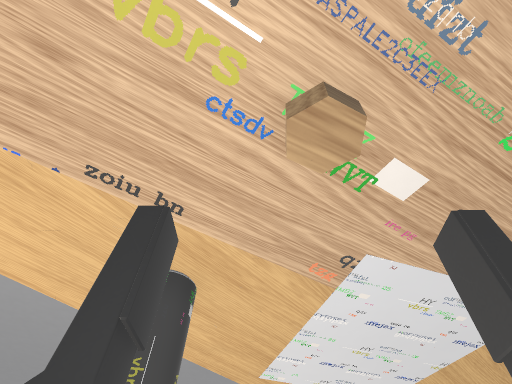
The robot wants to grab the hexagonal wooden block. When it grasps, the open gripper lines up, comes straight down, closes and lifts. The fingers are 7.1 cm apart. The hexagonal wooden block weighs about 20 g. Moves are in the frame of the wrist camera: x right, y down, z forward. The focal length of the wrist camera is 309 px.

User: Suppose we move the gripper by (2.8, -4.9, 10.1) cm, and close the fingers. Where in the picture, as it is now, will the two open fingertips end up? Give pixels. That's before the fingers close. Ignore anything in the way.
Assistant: (265, 125) and (385, 125)

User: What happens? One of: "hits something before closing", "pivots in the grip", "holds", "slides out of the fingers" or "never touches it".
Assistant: holds

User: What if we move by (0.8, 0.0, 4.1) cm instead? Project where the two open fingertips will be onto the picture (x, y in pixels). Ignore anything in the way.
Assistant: (220, 212) and (398, 215)

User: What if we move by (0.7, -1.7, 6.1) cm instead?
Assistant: (223, 173) and (377, 174)

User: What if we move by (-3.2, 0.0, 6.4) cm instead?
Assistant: (143, 210) and (292, 212)
